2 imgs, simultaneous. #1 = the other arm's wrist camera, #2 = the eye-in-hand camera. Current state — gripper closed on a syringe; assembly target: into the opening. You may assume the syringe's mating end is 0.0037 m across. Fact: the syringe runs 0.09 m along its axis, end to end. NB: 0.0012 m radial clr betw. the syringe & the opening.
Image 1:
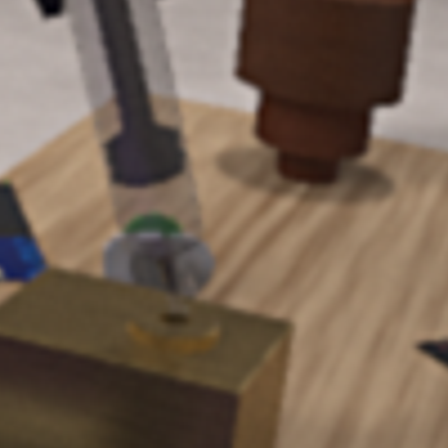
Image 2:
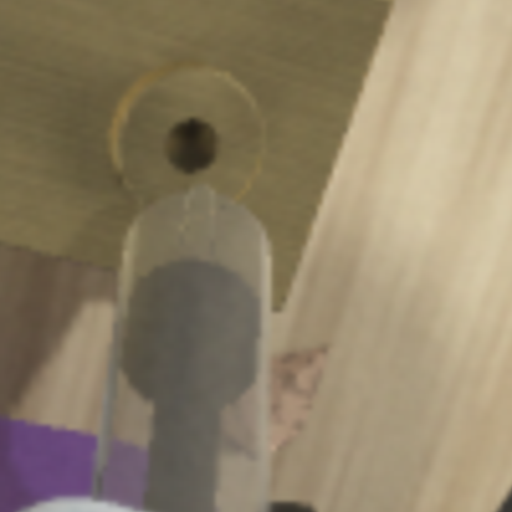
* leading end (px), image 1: (178, 310)
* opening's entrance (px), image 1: (174, 319)
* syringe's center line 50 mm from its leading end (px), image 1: (122, 53)
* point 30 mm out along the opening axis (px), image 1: (193, 164)
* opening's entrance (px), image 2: (191, 146)
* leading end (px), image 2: (201, 195)
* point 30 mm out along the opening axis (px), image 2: (273, 238)
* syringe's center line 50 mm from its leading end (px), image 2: (183, 446)
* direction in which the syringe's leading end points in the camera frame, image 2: [0.01, -0.59, 0.81]
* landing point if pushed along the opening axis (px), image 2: (193, 185)
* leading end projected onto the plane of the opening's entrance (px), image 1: (175, 328)
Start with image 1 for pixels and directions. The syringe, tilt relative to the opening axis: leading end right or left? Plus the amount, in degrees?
right, 16.3°
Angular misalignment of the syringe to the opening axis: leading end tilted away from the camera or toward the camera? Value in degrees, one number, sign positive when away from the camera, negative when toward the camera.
8.0
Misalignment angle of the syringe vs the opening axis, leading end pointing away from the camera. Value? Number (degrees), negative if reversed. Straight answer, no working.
8.0
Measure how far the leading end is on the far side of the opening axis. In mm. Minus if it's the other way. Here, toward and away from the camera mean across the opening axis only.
-4.4
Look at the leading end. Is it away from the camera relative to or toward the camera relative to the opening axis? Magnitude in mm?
toward, 4.4 mm
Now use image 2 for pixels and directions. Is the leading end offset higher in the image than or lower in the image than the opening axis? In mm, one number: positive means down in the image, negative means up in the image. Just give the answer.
4.4
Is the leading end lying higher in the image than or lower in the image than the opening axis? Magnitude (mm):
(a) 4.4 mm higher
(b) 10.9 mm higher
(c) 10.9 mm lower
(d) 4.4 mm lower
d
